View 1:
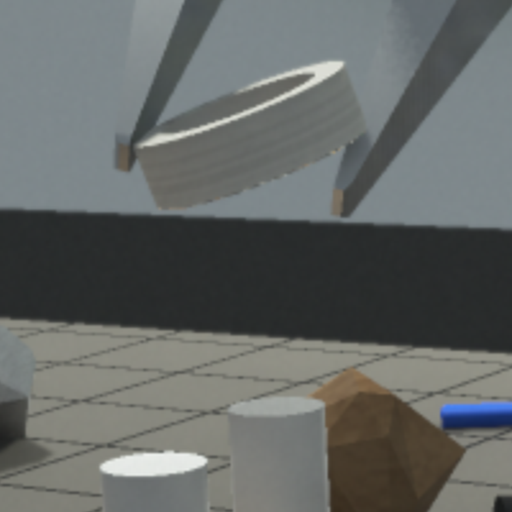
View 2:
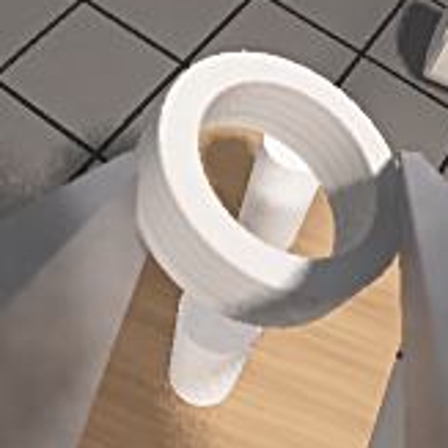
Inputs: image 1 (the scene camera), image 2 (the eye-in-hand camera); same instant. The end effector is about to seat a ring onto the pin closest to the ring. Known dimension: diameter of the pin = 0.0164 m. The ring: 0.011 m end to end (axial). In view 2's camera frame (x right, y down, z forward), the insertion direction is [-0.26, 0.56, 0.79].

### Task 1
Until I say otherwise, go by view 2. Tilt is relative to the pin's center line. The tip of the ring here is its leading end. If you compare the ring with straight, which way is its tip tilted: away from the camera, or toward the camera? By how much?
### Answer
Toward the camera, 9 degrees
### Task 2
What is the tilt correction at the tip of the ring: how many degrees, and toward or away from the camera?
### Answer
9° away from the camera
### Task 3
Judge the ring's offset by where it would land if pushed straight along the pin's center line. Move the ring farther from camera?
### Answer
No
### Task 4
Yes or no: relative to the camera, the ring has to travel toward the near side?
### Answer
Yes
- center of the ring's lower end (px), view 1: [262, 166]
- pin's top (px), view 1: [276, 406]
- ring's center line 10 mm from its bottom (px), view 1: [241, 111]
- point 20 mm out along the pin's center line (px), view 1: [270, 289]
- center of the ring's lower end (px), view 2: [253, 205]
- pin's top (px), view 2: [221, 312]
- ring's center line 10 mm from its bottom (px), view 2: [286, 169]
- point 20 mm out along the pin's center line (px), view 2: [234, 271]
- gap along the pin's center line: 41.0 mm
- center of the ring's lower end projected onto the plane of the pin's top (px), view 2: [221, 305]
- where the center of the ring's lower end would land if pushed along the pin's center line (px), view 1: [275, 408]
